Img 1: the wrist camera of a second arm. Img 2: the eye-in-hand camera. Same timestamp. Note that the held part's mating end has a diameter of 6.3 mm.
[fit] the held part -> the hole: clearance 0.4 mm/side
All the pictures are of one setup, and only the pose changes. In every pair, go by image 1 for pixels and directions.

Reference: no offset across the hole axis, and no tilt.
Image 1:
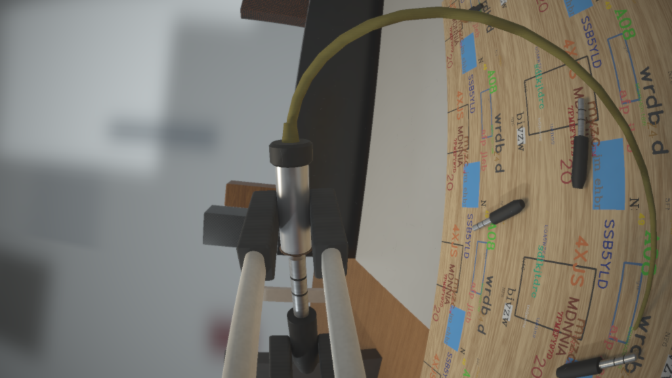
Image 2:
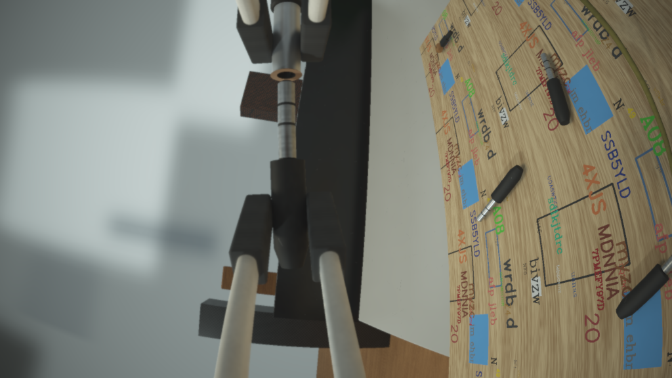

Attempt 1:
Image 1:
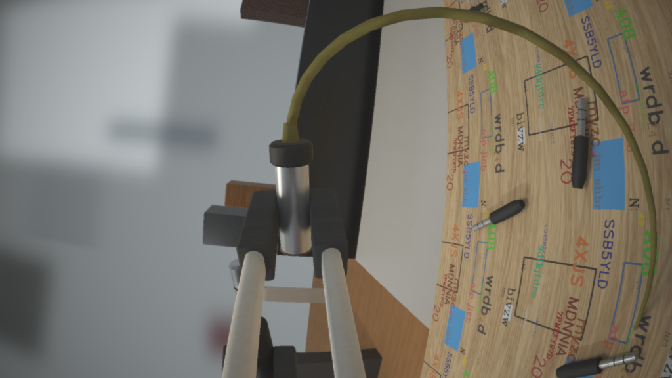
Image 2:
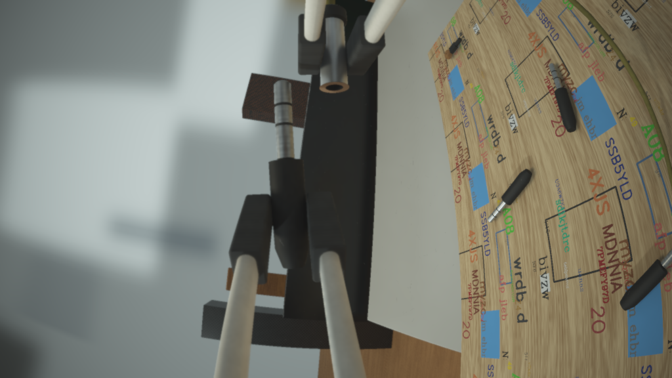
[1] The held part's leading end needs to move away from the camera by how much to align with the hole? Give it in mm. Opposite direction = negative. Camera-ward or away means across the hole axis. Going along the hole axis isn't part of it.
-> 4.7
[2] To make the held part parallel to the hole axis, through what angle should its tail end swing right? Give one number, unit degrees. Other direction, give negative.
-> -2
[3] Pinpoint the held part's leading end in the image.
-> (236, 262)
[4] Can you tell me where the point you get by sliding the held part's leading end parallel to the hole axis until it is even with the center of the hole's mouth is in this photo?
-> (236, 260)

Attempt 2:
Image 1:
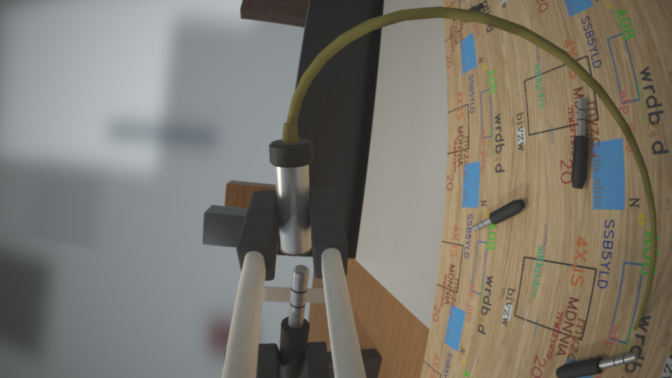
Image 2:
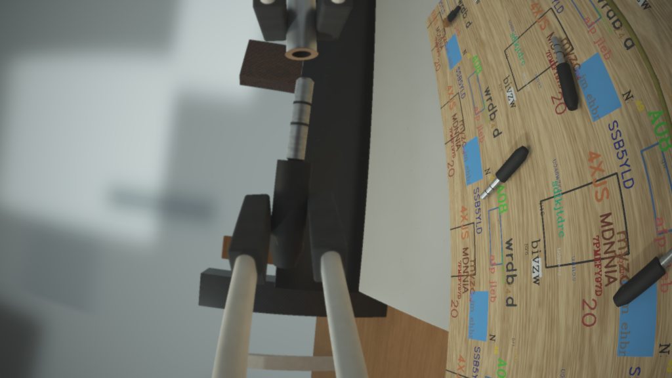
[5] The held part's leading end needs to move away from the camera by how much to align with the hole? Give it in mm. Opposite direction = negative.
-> -0.7
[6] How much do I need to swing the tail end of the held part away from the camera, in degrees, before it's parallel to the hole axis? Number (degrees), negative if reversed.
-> 1
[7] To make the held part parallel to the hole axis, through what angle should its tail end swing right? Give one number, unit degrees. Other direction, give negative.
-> 8
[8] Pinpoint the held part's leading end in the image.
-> (301, 268)
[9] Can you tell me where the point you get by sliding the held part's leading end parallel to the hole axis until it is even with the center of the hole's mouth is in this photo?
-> (299, 246)
